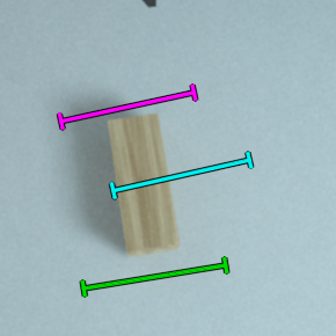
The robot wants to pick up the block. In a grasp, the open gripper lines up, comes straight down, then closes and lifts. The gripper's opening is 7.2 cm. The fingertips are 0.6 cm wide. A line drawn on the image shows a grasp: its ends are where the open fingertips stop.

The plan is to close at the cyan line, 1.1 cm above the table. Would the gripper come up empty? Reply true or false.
false
